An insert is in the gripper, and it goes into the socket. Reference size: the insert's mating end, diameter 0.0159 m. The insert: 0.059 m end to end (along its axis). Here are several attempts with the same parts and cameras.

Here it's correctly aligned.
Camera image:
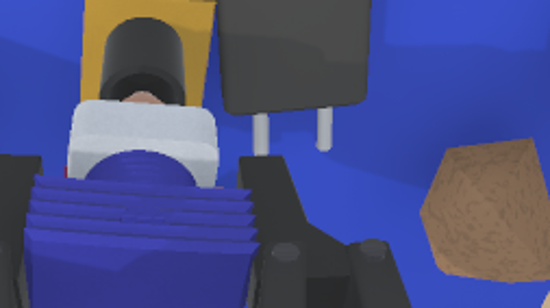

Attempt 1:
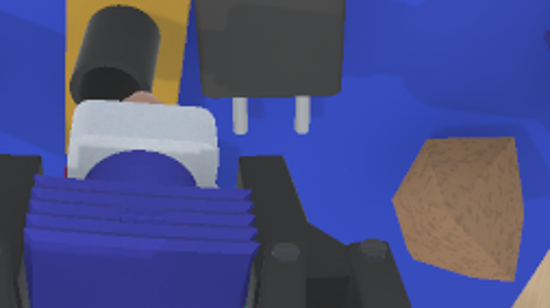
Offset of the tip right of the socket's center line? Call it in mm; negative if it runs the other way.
8.2
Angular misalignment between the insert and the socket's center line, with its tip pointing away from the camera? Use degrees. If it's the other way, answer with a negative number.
9
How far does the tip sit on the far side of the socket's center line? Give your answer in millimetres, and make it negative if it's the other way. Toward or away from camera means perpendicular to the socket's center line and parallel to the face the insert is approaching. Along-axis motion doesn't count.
-7.4
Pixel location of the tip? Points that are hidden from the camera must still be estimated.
(142, 103)
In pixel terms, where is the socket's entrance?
(109, 92)

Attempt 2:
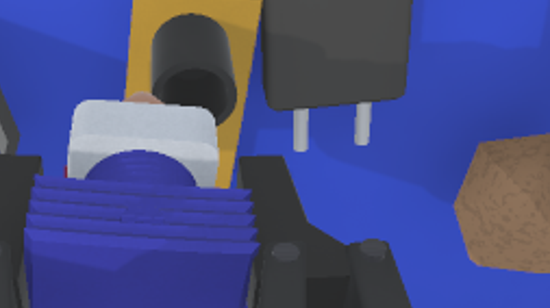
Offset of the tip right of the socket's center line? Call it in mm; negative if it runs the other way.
-12.3
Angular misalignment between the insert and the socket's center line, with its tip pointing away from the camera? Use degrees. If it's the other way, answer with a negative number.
0
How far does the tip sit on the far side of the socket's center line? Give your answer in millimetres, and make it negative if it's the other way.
-0.6
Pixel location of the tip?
(142, 103)
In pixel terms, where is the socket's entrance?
(194, 97)

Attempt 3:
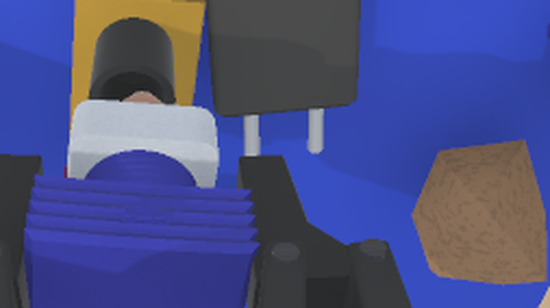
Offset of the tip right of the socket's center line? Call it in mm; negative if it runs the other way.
2.5
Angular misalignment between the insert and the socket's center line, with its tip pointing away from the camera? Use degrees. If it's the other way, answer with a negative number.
-1
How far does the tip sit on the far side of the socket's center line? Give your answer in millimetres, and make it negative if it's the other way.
-0.2
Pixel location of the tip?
(142, 103)
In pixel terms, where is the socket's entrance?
(131, 101)

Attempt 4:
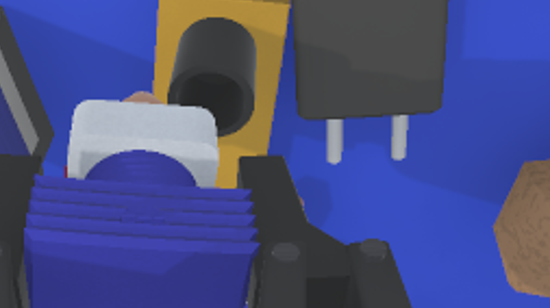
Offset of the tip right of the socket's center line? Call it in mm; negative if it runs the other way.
-15.7
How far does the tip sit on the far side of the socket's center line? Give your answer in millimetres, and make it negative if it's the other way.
3.0
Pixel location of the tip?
(142, 103)
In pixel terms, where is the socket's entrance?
(210, 102)

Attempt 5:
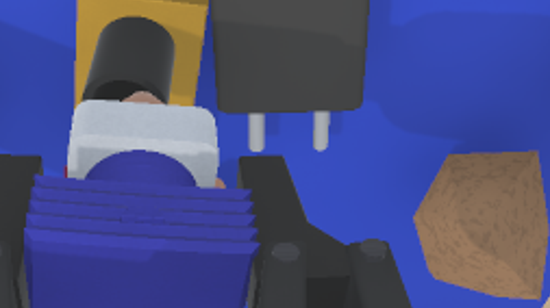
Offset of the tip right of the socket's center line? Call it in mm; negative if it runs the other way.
4.0
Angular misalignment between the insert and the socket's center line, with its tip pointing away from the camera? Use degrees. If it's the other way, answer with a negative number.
7
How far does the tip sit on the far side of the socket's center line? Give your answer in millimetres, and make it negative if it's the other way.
-2.8
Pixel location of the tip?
(142, 103)
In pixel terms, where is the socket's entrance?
(124, 107)

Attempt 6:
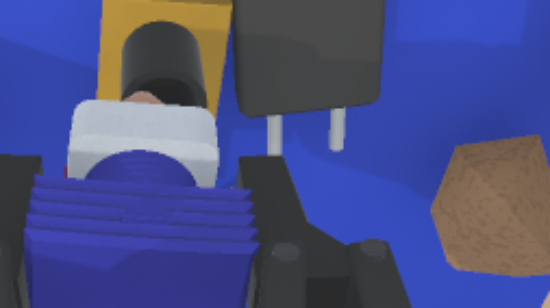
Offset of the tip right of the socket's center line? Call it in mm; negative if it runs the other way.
-5.1
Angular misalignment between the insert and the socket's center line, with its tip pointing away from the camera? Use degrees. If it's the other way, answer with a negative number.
0
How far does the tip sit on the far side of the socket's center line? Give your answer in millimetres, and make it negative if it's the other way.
-1.4
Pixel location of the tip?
(142, 103)
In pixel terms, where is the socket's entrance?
(164, 106)

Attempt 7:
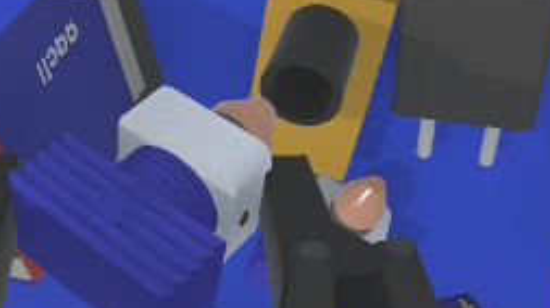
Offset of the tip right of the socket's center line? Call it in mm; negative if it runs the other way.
-6.4
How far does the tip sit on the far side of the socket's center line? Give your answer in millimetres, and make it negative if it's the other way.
-1.9
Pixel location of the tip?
(264, 110)
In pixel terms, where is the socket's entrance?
(300, 93)
